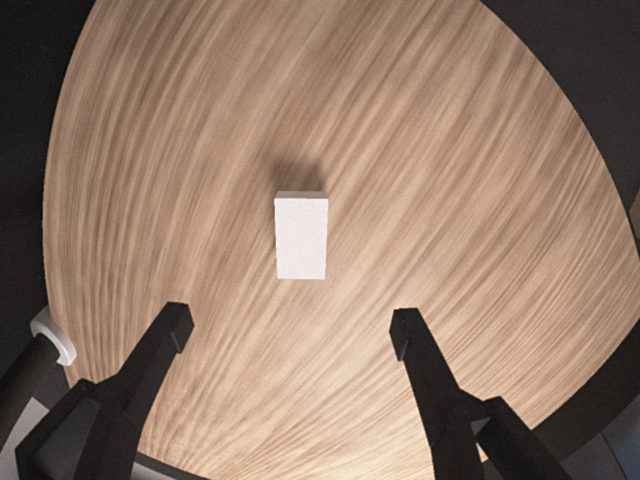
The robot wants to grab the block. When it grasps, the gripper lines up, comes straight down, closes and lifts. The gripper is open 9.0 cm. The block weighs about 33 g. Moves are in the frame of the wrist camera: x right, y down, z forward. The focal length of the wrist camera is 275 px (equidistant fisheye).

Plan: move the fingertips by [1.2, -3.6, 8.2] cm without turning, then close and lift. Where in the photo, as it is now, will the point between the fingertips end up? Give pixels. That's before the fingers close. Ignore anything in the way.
[317, 238]

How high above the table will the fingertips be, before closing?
0.6 cm

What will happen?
It's held firmly, and lifts cleanly.

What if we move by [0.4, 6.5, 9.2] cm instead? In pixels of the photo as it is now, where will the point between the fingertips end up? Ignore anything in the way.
[308, 364]

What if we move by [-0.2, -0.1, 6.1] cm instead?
[295, 292]

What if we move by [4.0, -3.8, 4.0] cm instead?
[365, 234]

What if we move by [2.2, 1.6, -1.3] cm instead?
[341, 367]
